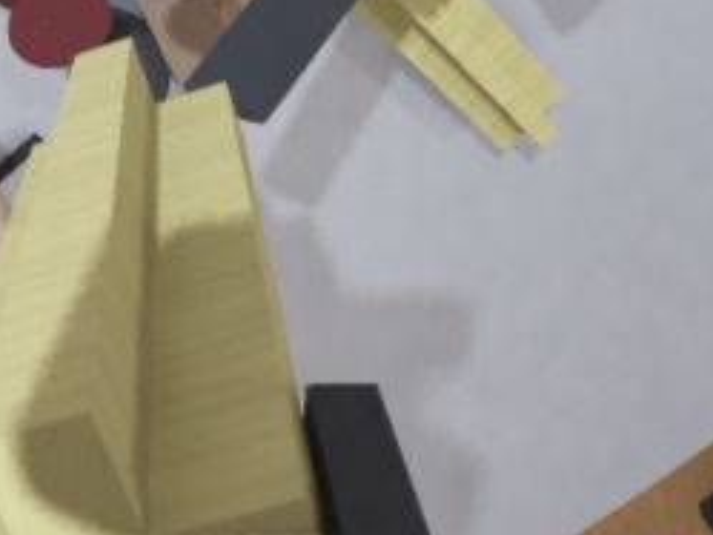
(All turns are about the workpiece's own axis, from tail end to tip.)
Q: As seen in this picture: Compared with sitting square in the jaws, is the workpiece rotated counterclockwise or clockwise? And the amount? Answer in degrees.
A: Counterclockwise, 19°
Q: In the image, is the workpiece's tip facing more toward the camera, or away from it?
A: Away
